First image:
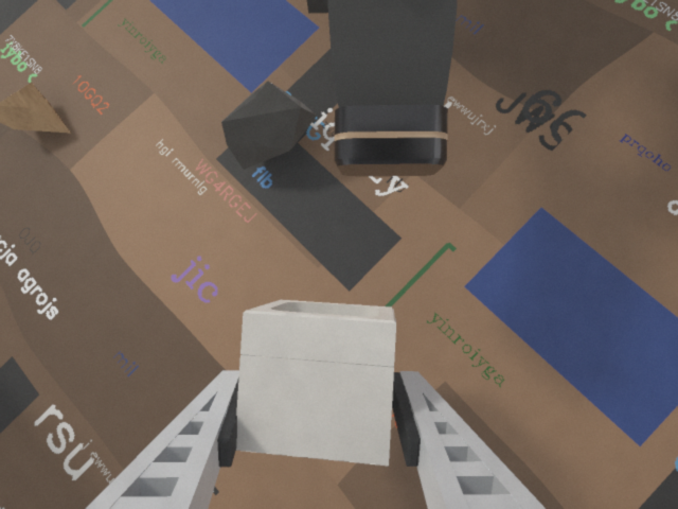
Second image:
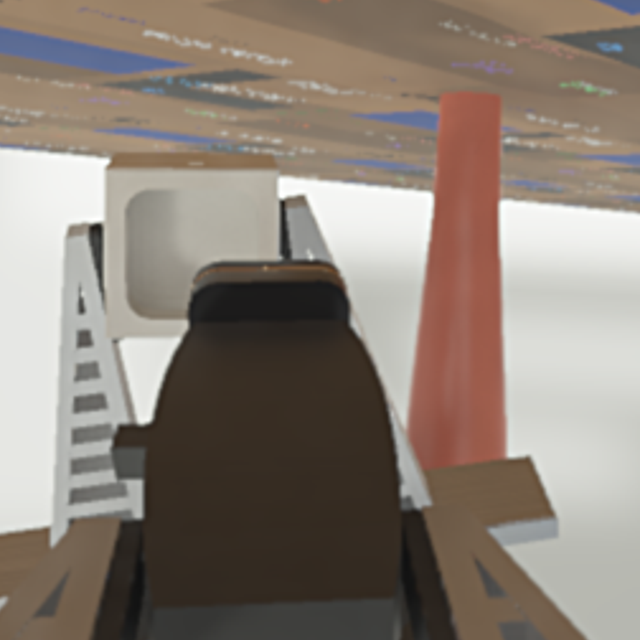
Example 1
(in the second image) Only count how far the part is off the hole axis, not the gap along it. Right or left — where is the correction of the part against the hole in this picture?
Left
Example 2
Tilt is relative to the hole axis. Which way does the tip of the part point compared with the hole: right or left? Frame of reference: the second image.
Right
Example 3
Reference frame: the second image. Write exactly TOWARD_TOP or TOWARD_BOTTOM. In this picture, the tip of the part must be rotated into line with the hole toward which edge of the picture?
TOWARD_BOTTOM
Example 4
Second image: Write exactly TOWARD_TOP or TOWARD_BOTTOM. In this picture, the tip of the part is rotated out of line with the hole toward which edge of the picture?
TOWARD_TOP
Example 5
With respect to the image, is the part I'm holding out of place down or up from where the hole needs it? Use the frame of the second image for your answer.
down
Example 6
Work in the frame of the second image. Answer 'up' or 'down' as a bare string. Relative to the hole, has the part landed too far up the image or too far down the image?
down
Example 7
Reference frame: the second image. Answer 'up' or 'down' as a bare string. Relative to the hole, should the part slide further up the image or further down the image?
up
